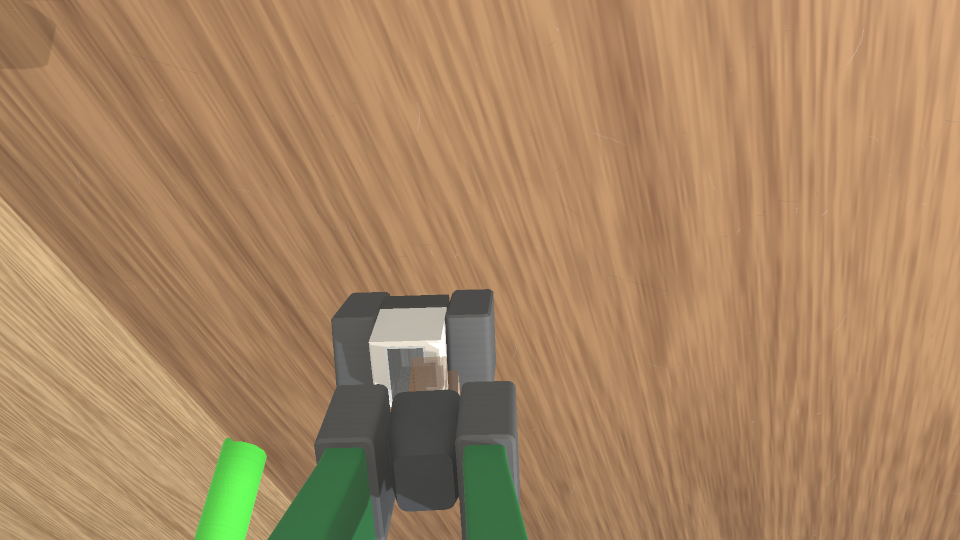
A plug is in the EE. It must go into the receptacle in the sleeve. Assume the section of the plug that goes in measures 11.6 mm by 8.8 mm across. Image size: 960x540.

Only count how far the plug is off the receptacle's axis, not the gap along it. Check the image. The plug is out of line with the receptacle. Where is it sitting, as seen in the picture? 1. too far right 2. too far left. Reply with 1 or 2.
1

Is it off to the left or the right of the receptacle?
right

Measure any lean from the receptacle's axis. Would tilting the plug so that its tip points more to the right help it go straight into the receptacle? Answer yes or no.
yes
